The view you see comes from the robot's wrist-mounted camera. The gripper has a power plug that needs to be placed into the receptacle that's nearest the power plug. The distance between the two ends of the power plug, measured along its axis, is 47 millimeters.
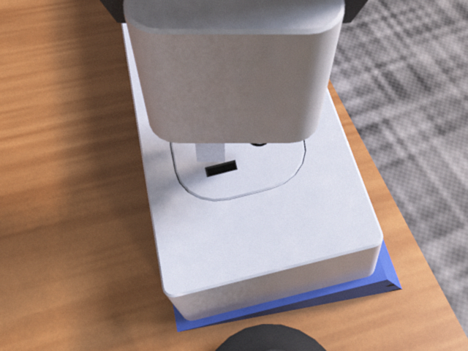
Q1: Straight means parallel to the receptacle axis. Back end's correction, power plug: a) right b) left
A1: b
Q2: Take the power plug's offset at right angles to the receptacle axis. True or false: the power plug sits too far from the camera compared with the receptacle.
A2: False
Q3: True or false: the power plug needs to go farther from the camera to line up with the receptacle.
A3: True
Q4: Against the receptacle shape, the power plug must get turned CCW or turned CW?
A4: CCW
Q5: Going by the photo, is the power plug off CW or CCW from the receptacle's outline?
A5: It's off 12.1° CW.
